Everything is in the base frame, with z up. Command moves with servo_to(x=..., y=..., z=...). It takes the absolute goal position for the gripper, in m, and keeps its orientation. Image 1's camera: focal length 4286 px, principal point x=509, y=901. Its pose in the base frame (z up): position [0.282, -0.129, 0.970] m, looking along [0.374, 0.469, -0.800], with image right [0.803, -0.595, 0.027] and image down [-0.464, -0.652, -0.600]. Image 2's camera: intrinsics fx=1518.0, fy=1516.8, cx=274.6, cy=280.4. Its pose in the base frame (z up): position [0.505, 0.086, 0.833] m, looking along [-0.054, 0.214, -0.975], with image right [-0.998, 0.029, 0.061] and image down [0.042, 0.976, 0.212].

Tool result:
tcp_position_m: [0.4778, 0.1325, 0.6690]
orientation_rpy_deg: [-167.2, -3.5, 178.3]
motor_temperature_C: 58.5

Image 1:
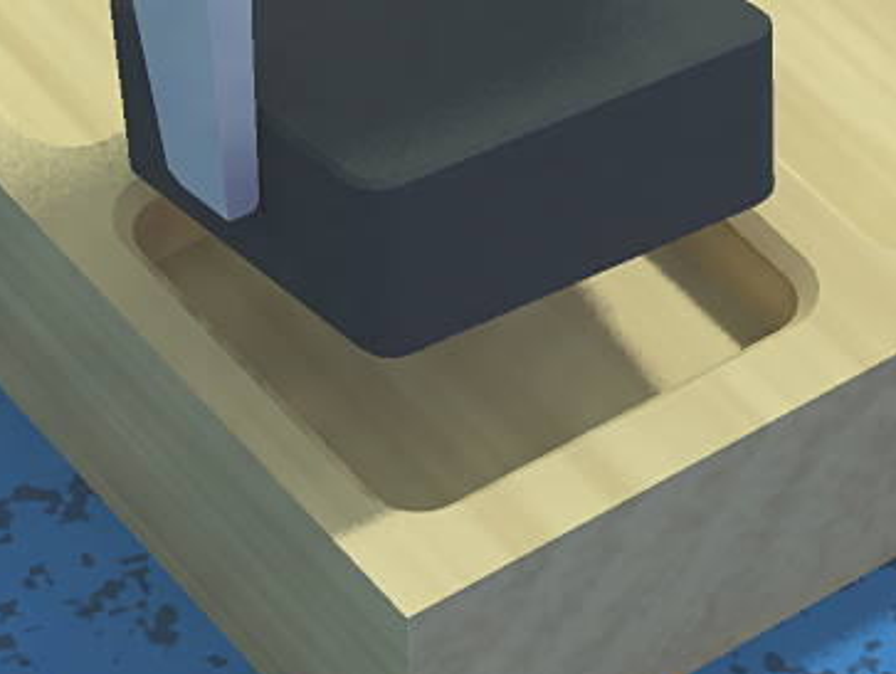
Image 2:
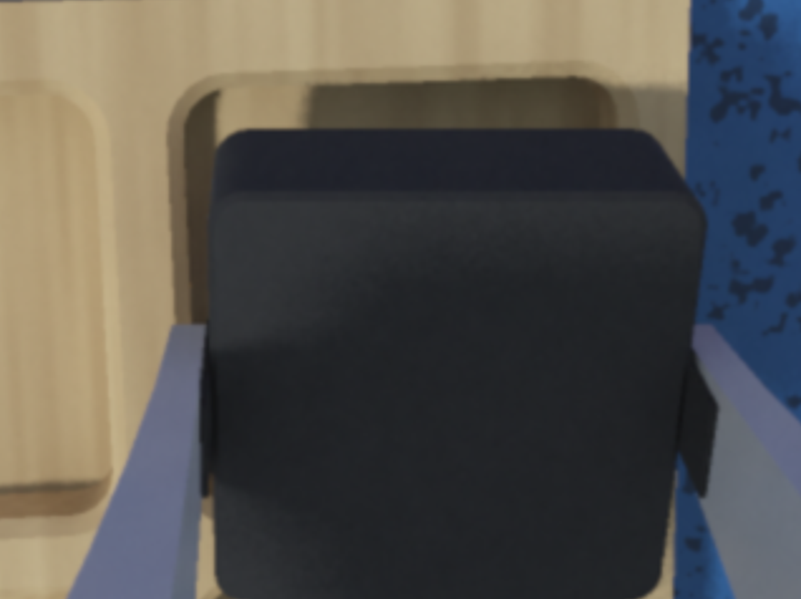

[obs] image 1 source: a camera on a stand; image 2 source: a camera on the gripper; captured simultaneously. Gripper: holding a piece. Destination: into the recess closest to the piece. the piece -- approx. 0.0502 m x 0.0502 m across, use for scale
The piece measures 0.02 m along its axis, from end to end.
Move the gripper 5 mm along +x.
servo_to(x=0.4828, y=0.1325, z=0.6690)

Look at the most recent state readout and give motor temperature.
58.5 C
